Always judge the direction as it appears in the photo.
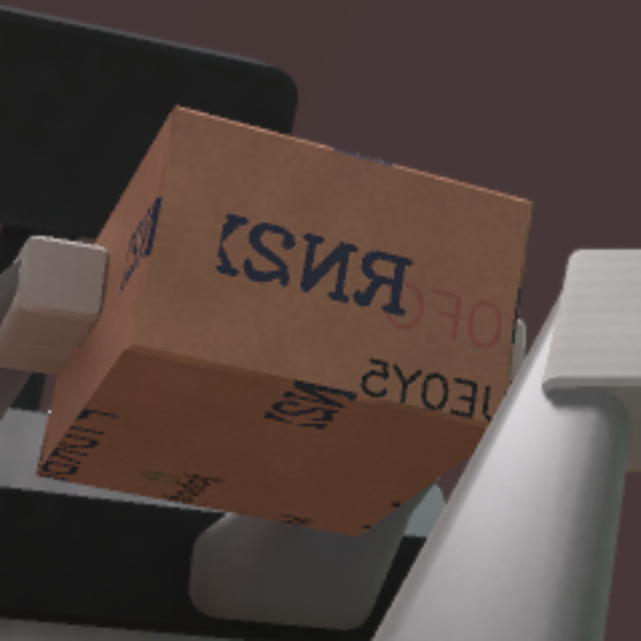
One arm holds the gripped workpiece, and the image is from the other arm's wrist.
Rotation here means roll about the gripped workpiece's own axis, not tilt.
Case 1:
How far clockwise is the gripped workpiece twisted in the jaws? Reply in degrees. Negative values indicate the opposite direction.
4.3

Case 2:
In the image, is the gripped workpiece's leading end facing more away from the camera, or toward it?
toward

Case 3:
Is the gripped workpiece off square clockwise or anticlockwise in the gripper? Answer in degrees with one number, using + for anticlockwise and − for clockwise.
-4.3
